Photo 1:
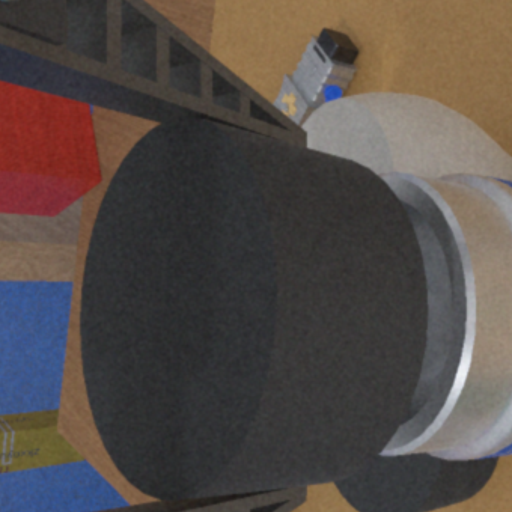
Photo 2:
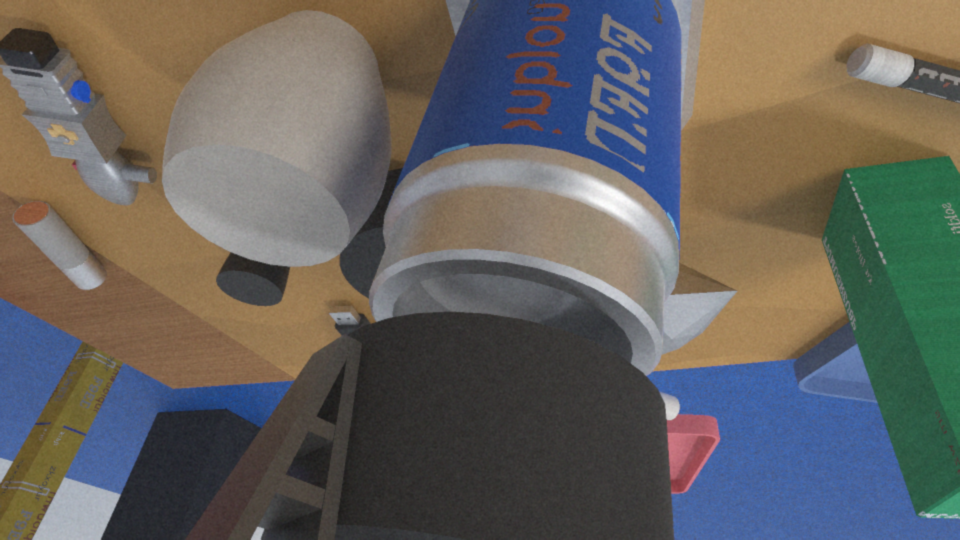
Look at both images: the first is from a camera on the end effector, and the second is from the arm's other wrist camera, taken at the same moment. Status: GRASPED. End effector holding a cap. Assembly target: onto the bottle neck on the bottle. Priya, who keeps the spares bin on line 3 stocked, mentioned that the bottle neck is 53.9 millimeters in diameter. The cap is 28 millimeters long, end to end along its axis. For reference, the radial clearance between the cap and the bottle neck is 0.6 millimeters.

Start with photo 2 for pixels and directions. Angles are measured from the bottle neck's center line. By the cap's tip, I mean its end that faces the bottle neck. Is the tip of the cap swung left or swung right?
It's swung left.

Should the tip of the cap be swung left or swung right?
It should be swung right.
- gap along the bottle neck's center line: 0.012 m
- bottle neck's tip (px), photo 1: [377, 314]
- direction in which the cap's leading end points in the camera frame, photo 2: [0.15, -0.77, 0.62]

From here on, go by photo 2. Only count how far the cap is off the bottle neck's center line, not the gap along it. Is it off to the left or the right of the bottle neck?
left
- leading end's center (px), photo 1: [315, 320]
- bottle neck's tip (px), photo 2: [508, 342]
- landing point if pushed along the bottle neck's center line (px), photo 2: [503, 348]
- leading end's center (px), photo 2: [491, 407]
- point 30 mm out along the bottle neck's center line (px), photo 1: [223, 307]
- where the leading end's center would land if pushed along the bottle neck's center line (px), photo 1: [369, 322]
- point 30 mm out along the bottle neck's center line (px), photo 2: [473, 515]

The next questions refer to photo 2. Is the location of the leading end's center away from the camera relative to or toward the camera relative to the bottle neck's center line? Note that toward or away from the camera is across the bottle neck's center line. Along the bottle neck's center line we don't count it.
away

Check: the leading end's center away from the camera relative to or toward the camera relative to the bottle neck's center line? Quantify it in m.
away, 0.003 m
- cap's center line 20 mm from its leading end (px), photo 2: [472, 527]

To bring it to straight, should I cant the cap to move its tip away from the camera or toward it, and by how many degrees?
Tip toward the camera, 5.3°

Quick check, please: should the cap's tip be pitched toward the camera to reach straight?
Yes
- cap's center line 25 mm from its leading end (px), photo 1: [183, 310]
